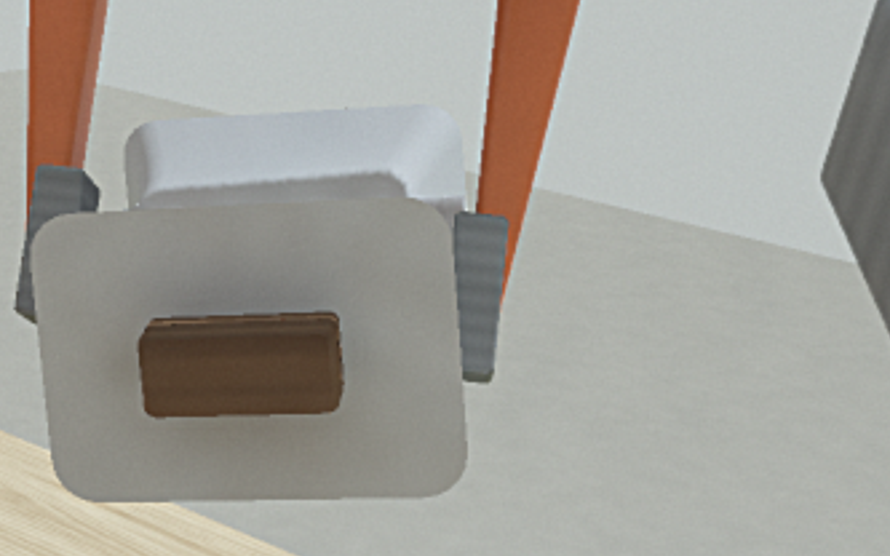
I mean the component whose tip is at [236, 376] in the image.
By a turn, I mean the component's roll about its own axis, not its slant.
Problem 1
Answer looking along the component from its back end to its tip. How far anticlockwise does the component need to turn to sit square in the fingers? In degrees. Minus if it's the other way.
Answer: 9
